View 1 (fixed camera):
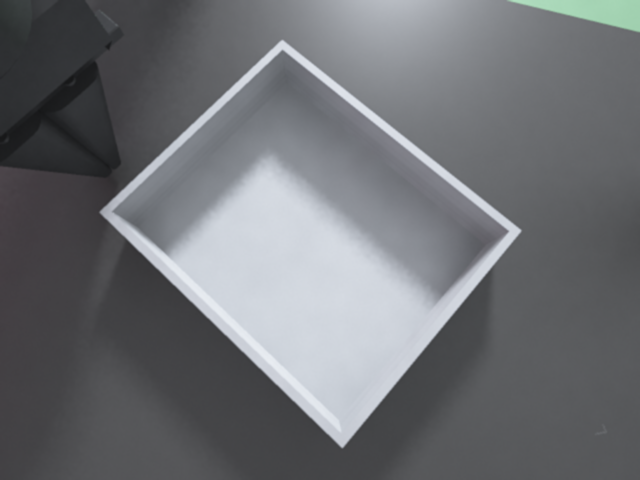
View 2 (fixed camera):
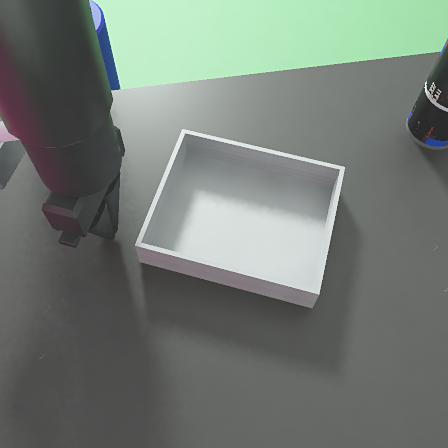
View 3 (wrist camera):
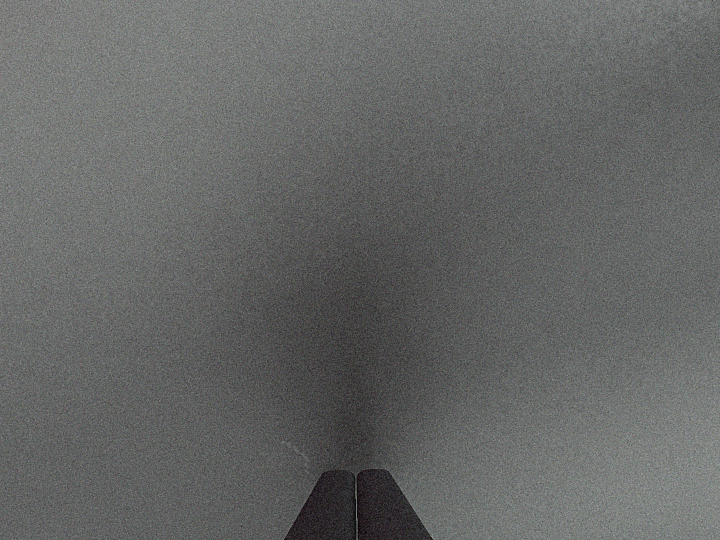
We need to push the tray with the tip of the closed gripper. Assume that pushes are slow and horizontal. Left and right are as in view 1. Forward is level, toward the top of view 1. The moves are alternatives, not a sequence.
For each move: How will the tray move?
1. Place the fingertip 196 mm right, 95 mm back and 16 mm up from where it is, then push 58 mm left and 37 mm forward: It slides along with almost no turn.
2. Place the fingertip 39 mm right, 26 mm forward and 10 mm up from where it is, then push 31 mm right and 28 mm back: It slides along with almost no turn.
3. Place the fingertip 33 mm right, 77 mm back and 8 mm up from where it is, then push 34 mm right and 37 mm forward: It slides, and turns clockwise by about 15° (seen from above).
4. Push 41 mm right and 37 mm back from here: It slides, and turns counterclockwise by about 5° (seen from above).
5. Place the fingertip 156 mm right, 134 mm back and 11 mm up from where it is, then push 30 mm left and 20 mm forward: It slides, and turns clockwise by about 10° (seen from above).
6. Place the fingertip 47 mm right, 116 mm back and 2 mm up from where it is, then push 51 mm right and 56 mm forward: It slides along with almost no turn.
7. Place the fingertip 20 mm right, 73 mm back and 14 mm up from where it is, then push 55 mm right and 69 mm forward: It slides, and turns clockwise by about 30° (seen from above).
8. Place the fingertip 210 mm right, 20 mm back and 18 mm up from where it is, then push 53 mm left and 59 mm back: It slides, and turns clockwise by about 30° (seen from above).
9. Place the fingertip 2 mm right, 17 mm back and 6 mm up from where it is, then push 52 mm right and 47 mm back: It slides, and turns counterclockwise by about 20° (seen from above).
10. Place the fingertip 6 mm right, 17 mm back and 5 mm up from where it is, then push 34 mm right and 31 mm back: It slides, and turns counterclockwise by about 10° (seen from above).
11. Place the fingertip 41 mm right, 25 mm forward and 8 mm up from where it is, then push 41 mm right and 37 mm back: It slides along with almost no turn.
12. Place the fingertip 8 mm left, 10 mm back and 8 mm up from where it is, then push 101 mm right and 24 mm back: It slides along with almost no turn.
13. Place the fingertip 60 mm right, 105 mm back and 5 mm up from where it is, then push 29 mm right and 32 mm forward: It slides along with almost no turn.
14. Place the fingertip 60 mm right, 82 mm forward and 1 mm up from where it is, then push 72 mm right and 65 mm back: It slides, and turns clockwise by about 20° (seen from above).
